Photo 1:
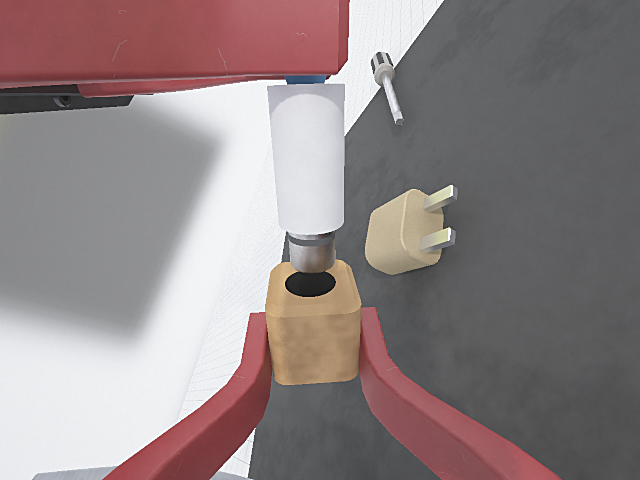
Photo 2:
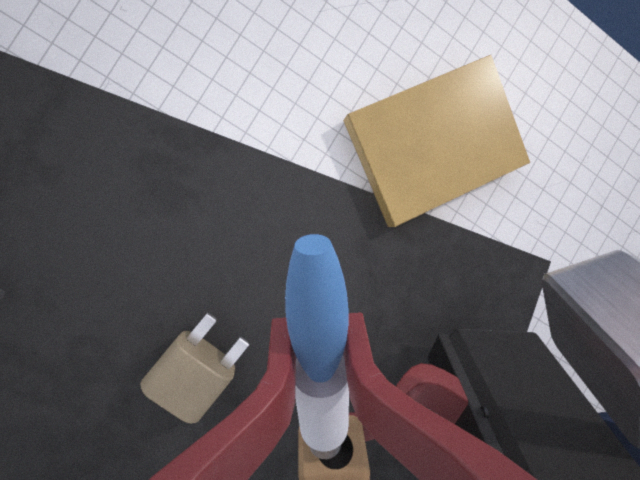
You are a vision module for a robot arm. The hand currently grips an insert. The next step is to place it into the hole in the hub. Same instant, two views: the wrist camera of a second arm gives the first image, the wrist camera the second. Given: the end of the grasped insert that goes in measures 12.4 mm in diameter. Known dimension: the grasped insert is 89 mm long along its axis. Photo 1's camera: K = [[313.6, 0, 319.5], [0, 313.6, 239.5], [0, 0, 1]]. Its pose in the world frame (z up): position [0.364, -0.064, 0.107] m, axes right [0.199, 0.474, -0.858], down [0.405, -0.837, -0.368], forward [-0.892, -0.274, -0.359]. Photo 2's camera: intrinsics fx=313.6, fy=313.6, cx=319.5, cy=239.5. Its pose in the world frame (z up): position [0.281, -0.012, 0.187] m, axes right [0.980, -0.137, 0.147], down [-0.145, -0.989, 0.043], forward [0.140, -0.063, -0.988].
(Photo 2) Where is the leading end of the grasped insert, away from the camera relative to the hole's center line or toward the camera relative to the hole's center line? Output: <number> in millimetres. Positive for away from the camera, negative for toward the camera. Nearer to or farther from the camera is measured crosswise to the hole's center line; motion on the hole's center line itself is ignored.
0.8

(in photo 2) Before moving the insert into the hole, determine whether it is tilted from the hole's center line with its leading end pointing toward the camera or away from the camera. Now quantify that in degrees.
0.0°

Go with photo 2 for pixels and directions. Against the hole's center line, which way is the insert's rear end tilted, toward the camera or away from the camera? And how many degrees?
0.0°

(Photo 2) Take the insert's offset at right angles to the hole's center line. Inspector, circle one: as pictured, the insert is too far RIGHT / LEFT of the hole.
Left
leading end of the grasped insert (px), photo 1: (312, 262)
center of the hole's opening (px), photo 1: (310, 282)
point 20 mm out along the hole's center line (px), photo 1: (307, 212)
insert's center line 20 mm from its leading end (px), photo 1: (310, 192)
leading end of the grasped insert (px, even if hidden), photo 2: (325, 441)
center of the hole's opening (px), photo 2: (335, 448)
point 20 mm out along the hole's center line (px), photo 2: (334, 421)
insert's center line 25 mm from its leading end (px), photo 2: (322, 404)
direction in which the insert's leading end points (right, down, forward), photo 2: [0.04, 0.83, 0.55]
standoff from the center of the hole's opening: 4.1 mm
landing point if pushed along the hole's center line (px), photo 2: (325, 446)
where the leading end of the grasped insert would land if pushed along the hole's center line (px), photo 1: (313, 275)
